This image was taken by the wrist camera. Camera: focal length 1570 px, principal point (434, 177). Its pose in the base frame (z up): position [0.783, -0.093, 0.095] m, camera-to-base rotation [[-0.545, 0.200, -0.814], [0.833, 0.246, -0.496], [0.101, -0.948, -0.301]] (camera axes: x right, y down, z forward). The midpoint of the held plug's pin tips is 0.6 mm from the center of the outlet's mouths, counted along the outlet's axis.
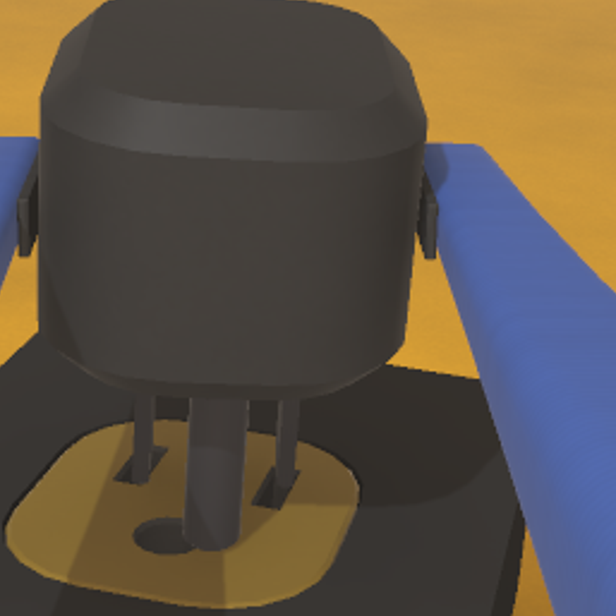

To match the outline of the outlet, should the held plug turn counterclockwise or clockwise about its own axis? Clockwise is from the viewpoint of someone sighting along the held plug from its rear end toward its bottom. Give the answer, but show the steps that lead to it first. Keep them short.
Across its bottom, its midline runs from (130, 498) to (293, 502)
Matched to the outlet, that would run from (135, 485) to (291, 514)
So it's rolled about 16° counterclockwise
Final answer: clockwise

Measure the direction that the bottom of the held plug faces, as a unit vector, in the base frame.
[-0.05, -0.03, -1.00]

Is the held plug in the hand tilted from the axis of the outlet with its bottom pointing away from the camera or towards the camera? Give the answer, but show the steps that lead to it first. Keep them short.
If it were straight, the held plug would be seen about 60° from end-on
It's seen about 57° from end-on
Its rear end leans 60 - 57 = 3° towards the camera, so its bottom points away from the camera
Final answer: away

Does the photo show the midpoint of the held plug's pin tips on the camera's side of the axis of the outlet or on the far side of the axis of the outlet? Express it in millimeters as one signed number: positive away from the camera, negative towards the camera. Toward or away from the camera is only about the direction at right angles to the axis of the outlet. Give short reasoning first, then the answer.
Bottom at (212, 500), outlet at (190, 502)
Gap along the axis ≈ 0.6 mm
Pushed straight in, it lands at (212, 505)
Its miss has a component of 2.8 px towards the camera
Scale that way ≈ 5.8 px/mm
Offset = 2.8 / 5.8 = 0.5 mm
Final answer: -0.5

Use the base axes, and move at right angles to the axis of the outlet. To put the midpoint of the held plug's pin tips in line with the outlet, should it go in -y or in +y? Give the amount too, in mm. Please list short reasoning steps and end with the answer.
Move right ≈ -1.9 mm, along [-0.63, 0.77, 0.00]
Move away from the camera ≈ 0.5 mm, along [-0.77, -0.63, 0.00]
y: -1.9 × 0.77 + 0.5 × -0.63 = -1.8 mm
Final answer: 1.8 mm -y

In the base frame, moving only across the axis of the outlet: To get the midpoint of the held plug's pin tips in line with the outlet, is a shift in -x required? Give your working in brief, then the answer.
Move right ≈ -1.9 mm, along [-0.63, 0.77, 0.00]
Move away from the camera ≈ 0.5 mm, along [-0.77, -0.63, 0.00]
x: -1.9 × -0.63 + 0.5 × -0.77 = 0.8 mm
Final answer: no
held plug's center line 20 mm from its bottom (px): (224, 293)
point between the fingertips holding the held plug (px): (231, 160)
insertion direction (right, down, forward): [-0.10, 0.95, 0.30]
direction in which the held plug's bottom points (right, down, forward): [-0.10, 0.93, 0.35]
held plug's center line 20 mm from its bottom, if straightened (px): (226, 288)
